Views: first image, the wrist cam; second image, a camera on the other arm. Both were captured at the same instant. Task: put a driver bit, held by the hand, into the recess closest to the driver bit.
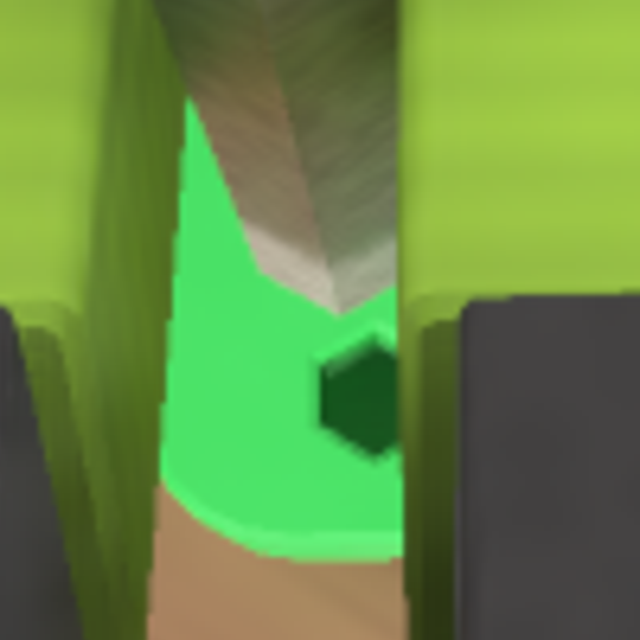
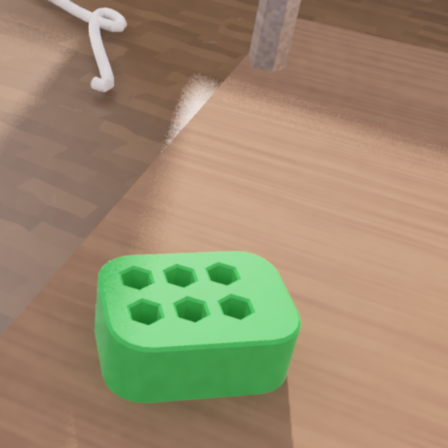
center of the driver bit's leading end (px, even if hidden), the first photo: (341, 228)
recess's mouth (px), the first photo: (375, 391)
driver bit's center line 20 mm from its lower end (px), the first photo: (319, 127)
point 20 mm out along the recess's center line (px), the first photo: (367, 356)
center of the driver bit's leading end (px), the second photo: (265, 65)
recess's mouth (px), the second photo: (222, 273)
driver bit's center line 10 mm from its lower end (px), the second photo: (275, 23)
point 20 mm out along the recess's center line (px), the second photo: (234, 215)
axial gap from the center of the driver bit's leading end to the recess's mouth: 62.4 mm
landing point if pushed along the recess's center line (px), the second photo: (223, 275)
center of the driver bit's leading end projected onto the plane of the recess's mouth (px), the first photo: (376, 382)
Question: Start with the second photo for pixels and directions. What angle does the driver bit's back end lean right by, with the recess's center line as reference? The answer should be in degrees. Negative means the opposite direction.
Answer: 1
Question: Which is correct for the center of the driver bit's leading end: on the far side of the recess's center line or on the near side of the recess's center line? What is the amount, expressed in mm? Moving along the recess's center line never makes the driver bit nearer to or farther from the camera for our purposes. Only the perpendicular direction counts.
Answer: near side, 0.6 mm
